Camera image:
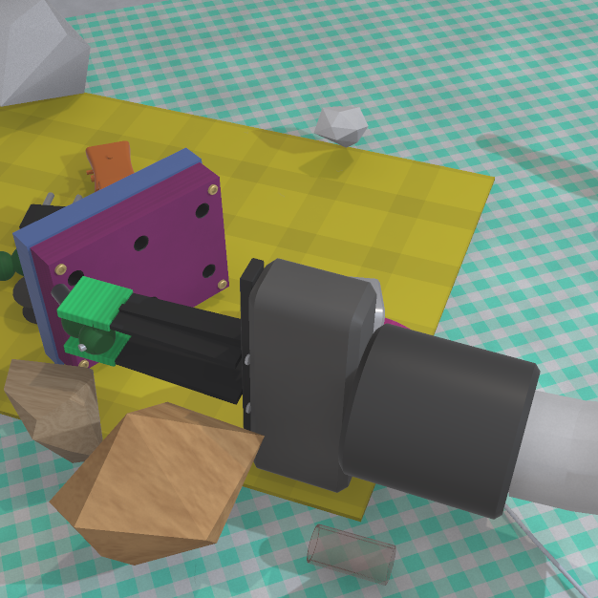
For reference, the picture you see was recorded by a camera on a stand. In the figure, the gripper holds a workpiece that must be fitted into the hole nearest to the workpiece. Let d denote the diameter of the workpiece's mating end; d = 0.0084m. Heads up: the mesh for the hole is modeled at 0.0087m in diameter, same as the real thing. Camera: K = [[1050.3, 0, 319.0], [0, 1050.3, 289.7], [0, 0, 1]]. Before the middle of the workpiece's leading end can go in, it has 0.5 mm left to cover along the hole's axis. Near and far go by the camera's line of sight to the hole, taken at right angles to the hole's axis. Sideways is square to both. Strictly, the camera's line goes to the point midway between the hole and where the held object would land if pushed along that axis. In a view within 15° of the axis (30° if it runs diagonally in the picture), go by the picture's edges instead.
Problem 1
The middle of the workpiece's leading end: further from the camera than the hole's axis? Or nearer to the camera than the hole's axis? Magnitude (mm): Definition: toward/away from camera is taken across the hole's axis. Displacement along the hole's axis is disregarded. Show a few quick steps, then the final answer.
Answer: Tip at [58, 290], hole at [75, 278]
Gap along the axis ≈ 0.5 mm
Pushed straight in, it lands at [58, 289]
Its miss has a component of 4.4 px nearer to the camera
Scale that way ≈ 1.37 px/mm
Offset = 4.4 / 1.37 = 3.2 mm
So: 3.2 mm nearer

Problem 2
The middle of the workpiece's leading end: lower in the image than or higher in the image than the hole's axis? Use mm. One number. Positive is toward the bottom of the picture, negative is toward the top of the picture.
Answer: 10.3

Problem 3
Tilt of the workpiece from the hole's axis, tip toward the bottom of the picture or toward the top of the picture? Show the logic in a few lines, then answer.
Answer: Tip at [58, 290]
30 mm back along its center line: [87, 324]
If it were straight, that would be at [90, 321]
The difference has a component of 4.9 px toward the bottom of the picture
At about 2.07 px/mm, that's 4.9 / 2.07 = 2.4 mm
Its tail end leans asin(2.4 / 30) = 5° that way, so its tip points toward the top of the picture
So: Up

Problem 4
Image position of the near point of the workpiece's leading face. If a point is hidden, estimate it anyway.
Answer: [54, 286]

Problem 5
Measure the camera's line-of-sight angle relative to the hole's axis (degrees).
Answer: 47

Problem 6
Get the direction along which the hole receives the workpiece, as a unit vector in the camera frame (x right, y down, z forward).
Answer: [-0.66, -0.51, 0.54]

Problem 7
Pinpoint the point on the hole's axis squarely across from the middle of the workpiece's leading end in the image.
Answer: [76, 278]
